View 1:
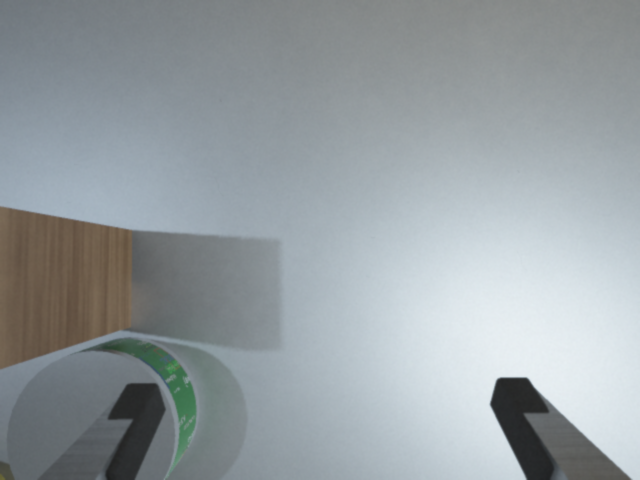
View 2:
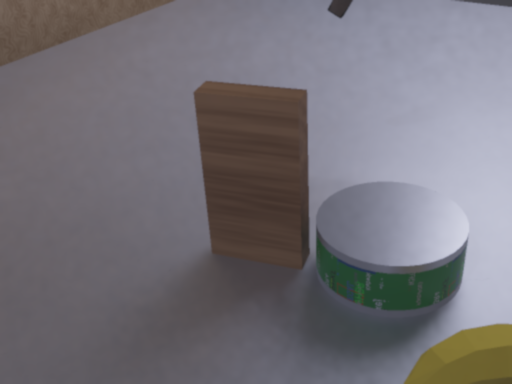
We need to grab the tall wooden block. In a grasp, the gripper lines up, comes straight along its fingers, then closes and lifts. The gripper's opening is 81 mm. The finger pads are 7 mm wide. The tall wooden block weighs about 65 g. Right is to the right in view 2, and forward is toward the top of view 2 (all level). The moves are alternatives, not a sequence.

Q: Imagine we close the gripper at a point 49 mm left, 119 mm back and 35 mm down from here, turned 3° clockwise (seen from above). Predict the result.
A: It's held firmly, and lifts cleanly.

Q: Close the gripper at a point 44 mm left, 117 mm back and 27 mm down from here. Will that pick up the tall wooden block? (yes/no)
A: yes

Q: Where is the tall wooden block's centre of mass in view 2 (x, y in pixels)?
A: (255, 178)

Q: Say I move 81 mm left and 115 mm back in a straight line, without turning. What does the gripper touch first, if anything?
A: Nothing

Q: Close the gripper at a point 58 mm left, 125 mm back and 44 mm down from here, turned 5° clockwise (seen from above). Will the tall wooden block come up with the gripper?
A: Yes

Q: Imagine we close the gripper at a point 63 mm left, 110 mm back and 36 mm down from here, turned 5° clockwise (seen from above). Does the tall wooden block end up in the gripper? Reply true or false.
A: true

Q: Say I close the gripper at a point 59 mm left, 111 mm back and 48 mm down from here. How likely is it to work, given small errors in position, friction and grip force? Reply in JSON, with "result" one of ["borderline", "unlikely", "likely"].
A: {"result": "likely"}

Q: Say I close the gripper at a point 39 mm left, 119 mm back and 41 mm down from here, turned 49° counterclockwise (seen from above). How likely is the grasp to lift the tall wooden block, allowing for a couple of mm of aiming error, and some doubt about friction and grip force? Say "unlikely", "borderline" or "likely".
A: unlikely

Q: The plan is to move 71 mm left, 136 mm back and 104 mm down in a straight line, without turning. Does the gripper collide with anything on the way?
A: Yes

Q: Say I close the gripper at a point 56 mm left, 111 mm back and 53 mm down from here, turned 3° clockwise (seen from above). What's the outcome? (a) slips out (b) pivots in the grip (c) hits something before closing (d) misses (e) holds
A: e
